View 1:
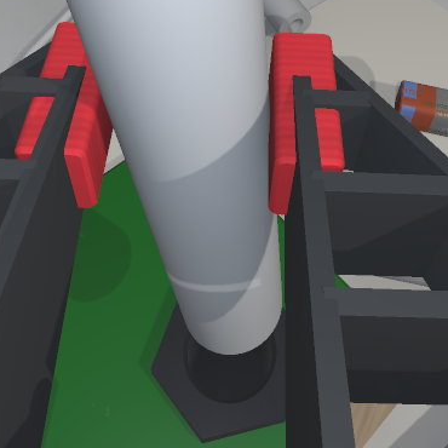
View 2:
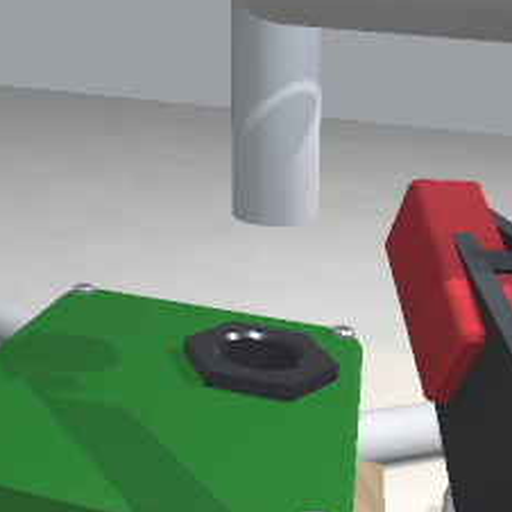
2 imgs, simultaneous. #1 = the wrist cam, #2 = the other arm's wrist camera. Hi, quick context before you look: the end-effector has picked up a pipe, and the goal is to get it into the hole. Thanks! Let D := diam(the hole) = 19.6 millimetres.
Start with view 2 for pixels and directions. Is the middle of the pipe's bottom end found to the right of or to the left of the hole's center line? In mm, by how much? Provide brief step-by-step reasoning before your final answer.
Tip at [275, 213], hole at [259, 350]
Gap along the axis ≈ 33.3 mm
Pushed straight in, it lands at [262, 352]
Its miss has a component of 2.3 px to the right
Scale that way ≈ 4.33 px/mm
Offset = 2.3 / 4.33 = 0.5 mm
So: Right, 0.5 mm

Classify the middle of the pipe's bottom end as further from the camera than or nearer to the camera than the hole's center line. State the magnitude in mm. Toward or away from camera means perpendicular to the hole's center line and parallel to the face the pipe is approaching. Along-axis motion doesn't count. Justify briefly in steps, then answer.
View 2: tip at [275, 213], hole at [259, 350]
View 1: tip at [232, 300], hole at [230, 350]
Let g be the gap along the axis, d the offset away from view 2's camera, and s the offset to the right in view 2
s ≈ 0.5 mm
In view 2 it looks 30.3 mm out along the axis: 0.92 g + 0.39 d = 30.3
In view 1 it looks 8.5 mm out along the axis: 0.29 g + 0.76 d - 0.58 s = 8.5
Solving: g = 33.4 mm, d = -1.2 mm
So: Nearer, 1.2 mm

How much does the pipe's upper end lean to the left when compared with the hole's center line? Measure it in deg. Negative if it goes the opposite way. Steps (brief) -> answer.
Tip at [275, 213]
30 mm back along its center line: [275, 81]
If it were straight, that would be at [287, 81]
The difference has a component of 11.6 px to the left
At about 4.6 px/mm, that's 11.6 / 4.6 = 2.5 mm
Its upper end leans asin(2.5 / 30) = 5° that way, so its tip points to the right
So: 5

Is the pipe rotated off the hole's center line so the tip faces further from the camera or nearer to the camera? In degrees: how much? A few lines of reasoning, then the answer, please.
If it were straight, the pipe would be seen about 77° from end-on
It's seen about 73° from end-on
Its upper end leans 77 - 73 = 4° nearer to the camera, so its tip points further from the camera
So: Further, 4°
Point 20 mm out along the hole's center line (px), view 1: [232, 318]
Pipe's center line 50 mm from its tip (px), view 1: [202, 159]
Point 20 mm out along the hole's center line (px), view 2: [267, 268]
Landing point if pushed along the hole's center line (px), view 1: [228, 356]
